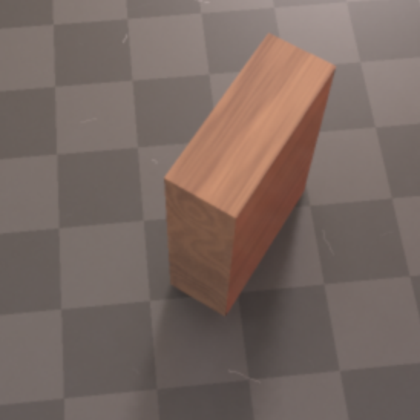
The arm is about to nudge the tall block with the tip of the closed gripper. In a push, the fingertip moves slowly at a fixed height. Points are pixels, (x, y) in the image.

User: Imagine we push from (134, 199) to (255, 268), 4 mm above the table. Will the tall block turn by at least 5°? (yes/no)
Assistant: yes
